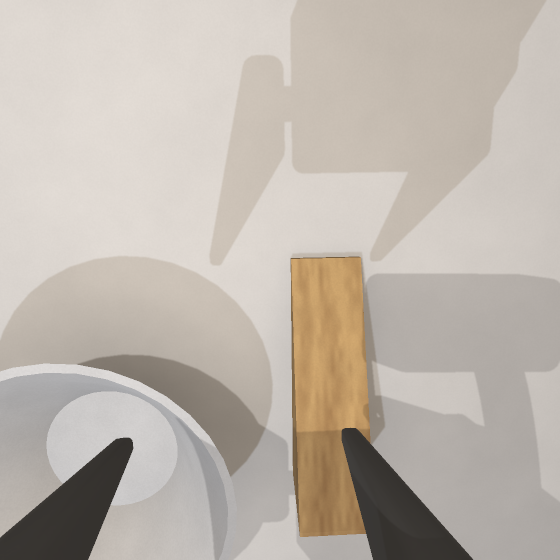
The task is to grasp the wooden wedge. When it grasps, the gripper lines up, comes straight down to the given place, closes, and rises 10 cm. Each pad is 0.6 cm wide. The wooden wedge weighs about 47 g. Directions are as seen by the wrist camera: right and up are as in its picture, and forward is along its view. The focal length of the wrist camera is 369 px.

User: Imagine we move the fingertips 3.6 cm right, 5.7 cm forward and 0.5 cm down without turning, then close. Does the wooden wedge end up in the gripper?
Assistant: Yes.

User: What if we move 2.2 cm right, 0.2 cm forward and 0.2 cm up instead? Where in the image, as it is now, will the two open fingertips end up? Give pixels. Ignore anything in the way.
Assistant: (205, 435) and (409, 426)

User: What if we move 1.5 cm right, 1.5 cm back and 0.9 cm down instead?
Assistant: (168, 502) and (405, 490)
